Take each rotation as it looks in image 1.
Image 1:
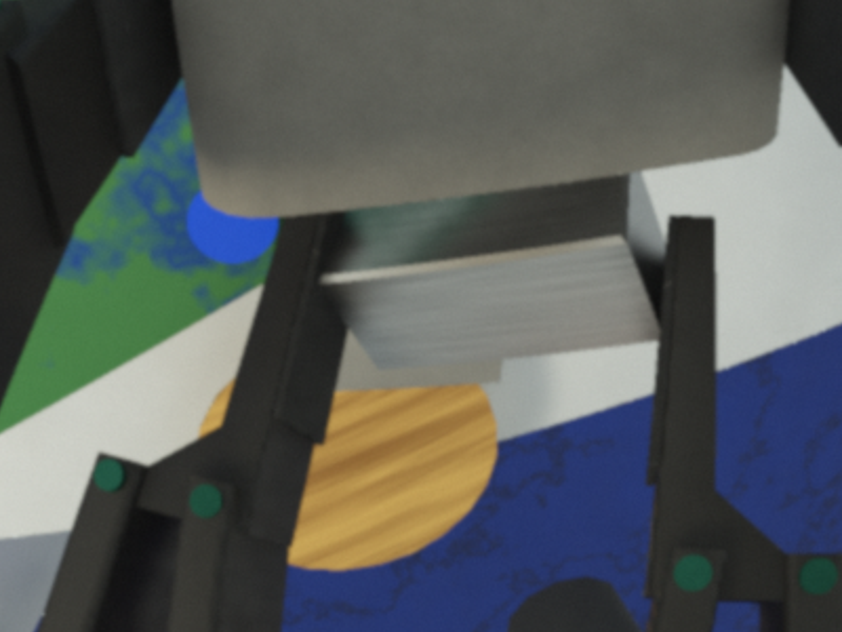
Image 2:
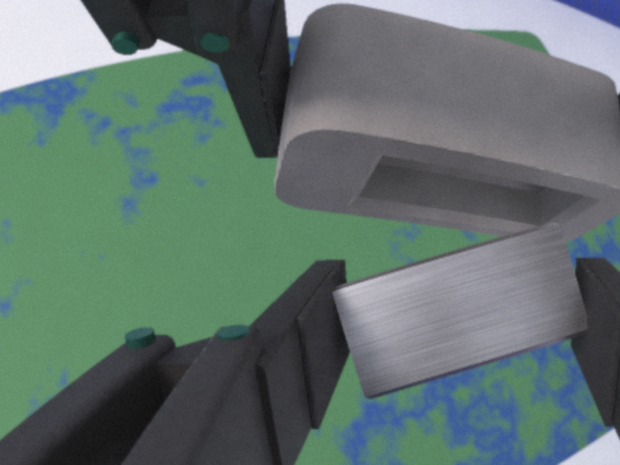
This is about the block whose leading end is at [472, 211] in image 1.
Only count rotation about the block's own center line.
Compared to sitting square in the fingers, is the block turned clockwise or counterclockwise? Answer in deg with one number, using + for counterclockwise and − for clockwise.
2
